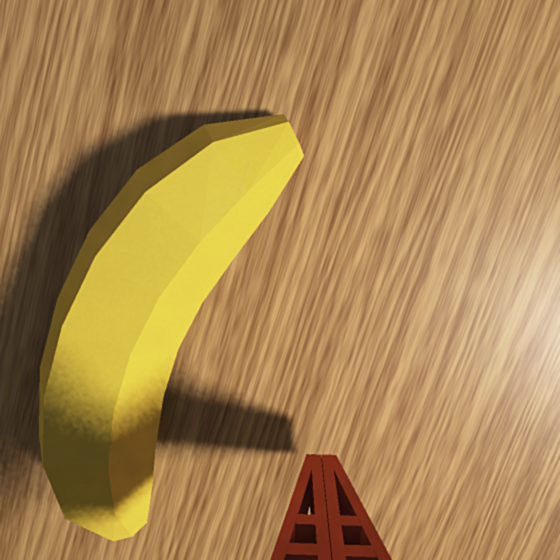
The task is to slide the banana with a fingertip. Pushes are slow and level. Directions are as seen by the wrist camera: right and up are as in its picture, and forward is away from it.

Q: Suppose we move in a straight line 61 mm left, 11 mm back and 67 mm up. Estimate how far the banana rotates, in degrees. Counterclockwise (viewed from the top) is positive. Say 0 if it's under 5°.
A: 35
